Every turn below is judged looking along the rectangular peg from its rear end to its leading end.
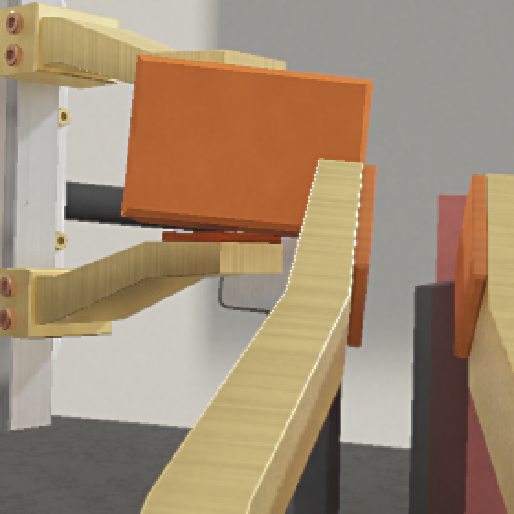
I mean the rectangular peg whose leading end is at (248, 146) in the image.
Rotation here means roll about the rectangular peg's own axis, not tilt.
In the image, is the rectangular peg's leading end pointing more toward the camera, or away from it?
Toward

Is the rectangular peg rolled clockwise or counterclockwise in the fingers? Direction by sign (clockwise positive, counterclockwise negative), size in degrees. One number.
-4.2
